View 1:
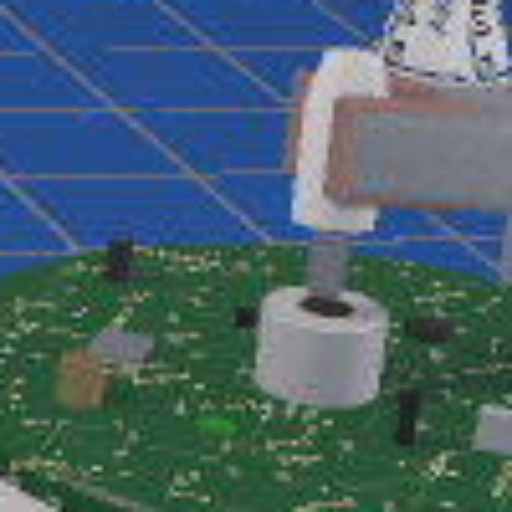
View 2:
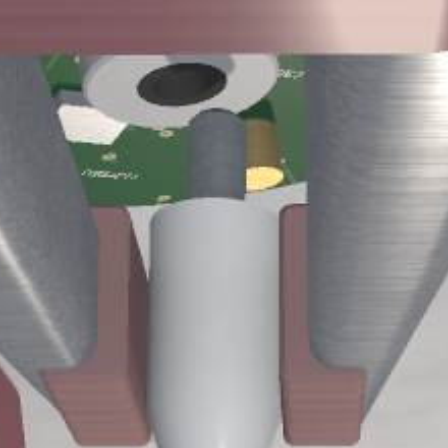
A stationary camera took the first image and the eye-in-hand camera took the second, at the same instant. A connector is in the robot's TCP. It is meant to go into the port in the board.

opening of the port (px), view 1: [326, 307]
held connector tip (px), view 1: [322, 296]
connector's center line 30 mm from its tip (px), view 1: [348, 95]
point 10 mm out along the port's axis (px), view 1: [335, 243]
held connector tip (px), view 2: [217, 117]
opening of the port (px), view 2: [182, 85]
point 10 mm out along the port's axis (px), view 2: [195, 184]
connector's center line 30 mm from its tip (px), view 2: [214, 420]
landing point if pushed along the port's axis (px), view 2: [213, 90]
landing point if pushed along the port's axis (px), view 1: [320, 314]
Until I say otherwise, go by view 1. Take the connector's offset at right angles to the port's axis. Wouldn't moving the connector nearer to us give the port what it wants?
No
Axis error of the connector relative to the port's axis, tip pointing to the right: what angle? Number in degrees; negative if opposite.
1
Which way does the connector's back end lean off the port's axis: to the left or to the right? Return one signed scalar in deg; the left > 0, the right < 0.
1
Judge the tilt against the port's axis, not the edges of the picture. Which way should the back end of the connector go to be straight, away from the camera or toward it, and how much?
Toward the camera, 8 degrees.
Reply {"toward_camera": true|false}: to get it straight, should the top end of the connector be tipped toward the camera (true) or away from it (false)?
{"toward_camera": true}
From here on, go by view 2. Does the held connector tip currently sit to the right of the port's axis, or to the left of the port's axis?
right
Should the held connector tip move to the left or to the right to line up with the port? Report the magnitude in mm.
left, 2.9 mm
